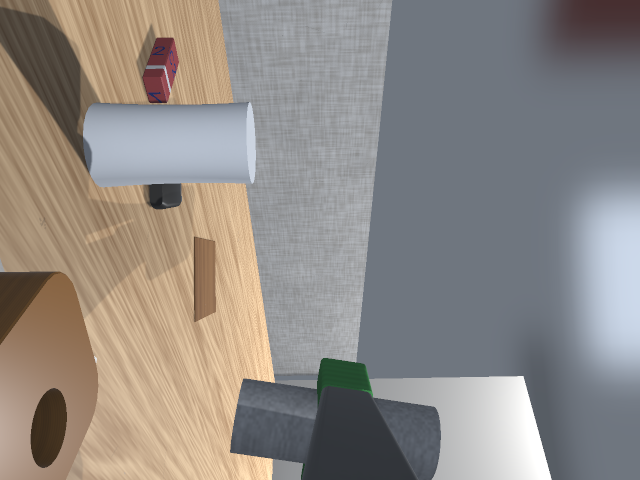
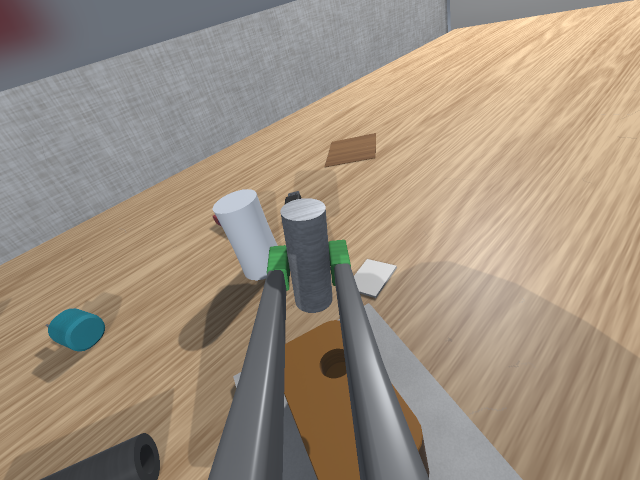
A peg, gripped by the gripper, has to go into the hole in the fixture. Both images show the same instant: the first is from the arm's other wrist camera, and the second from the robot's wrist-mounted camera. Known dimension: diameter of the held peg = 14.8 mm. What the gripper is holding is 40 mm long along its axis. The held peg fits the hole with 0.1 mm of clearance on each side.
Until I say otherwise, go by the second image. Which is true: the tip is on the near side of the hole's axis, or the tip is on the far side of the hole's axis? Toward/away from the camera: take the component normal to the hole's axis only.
Far side
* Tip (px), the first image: (237, 414)
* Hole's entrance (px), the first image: (49, 427)
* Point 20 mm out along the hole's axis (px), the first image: (151, 425)
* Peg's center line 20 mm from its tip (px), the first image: (333, 428)
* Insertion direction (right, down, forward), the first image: [-1.00, 0.02, -0.01]
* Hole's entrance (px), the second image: (335, 362)
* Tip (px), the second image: (313, 299)
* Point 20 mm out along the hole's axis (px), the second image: (324, 333)
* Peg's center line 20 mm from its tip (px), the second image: (309, 258)
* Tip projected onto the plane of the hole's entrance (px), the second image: (335, 355)
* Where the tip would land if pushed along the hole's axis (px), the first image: (58, 417)
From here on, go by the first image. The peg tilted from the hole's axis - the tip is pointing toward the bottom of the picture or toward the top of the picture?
Up
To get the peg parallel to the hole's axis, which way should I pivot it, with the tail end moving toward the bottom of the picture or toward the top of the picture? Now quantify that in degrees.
9° up
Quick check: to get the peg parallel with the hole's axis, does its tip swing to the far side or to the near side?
Far side
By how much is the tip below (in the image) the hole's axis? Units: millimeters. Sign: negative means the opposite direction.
-1.7
